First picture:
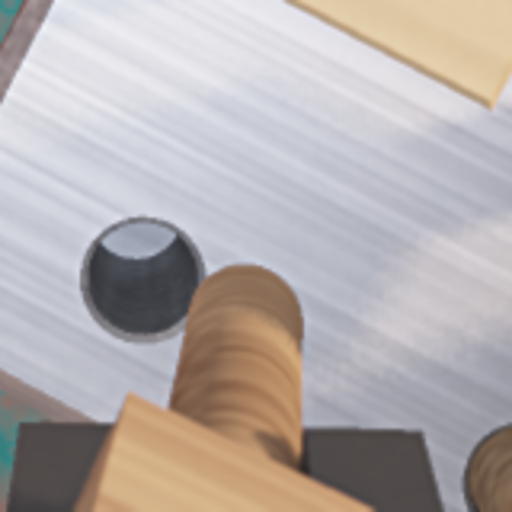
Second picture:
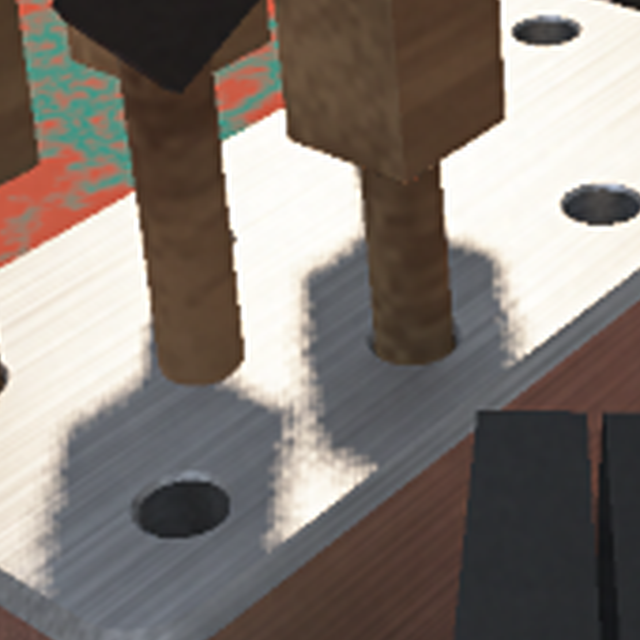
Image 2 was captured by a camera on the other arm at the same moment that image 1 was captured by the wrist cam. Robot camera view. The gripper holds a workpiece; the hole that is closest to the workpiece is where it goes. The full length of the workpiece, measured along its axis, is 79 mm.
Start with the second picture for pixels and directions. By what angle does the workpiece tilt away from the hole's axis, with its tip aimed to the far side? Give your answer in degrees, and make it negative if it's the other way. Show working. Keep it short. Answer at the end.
Tip at (201, 357)
20 mm back along its center line: (179, 178)
If it were straight, that would be at (179, 166)
The difference has a component of 10.7 px to the near side
At about 5.33 px/mm, that's 10.7 / 5.33 = 2.0 mm
Its tail end leans asin(2.0 / 20) = 6° that way, so its tip points to the far side
So: +6

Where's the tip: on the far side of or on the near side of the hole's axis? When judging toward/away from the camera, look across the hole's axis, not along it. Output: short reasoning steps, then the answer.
Tip at (201, 357), hole at (183, 504)
Gap along the axis ≈ 11.1 mm
Pushed straight in, it lands at (213, 457)
Its miss has a component of 41.4 px to the far side
Scale that way ≈ 6.59 px/mm
Offset = 41.4 / 6.59 = 6.3 mm
So: far side
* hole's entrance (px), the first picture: (143, 280)
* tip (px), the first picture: (245, 320)
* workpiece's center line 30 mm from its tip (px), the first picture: (231, 445)
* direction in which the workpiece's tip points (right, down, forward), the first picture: [0.15, 0.01, 0.99]
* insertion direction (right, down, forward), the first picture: [0.05, 0.04, 1.00]
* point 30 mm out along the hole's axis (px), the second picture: (147, 216)
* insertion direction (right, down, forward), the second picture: [0.08, 0.95, 0.31]
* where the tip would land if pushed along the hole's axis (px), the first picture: (235, 289)
